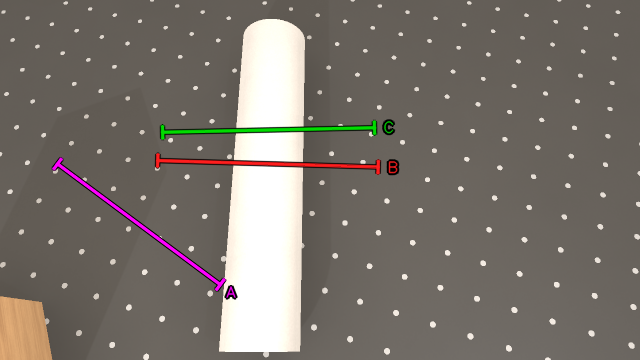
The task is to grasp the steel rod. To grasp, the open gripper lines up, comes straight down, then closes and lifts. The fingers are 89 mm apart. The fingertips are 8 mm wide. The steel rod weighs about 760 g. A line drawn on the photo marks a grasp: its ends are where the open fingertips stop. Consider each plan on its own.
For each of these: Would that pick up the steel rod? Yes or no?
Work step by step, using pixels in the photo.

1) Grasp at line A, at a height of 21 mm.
Open fingertips: (57, 163) and (220, 284)
Way in: a finger hits the steel rod at (231, 282).
Answer: No

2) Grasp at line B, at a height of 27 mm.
Open fingertips: (157, 160) and (378, 167)
Way in: clear.
The fingers overlap it by 2 mm from their tips.
They meet a corner or a slope.
That's too steep for friction to hold.
Answer: No
